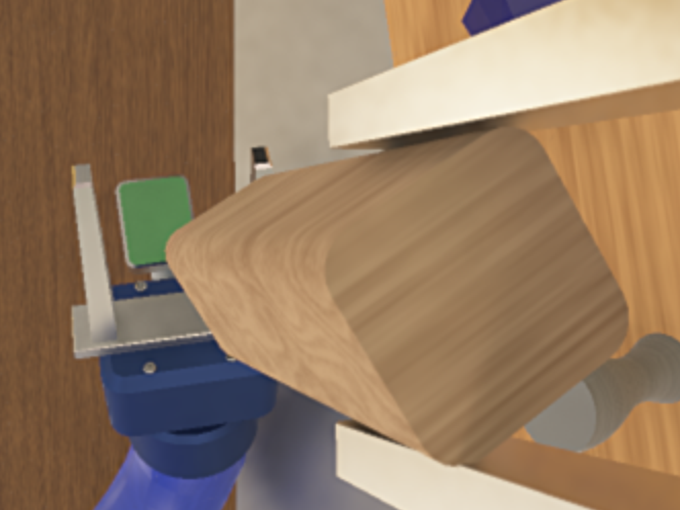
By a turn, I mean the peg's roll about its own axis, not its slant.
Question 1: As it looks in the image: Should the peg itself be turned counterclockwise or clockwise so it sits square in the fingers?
clockwise

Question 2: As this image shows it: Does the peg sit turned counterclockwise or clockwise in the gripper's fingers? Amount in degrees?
31 degrees counterclockwise

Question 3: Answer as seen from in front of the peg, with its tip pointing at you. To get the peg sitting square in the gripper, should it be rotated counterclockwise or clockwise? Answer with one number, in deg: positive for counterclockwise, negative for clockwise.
31

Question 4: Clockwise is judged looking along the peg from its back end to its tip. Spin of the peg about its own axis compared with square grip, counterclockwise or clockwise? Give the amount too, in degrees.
31 degrees counterclockwise
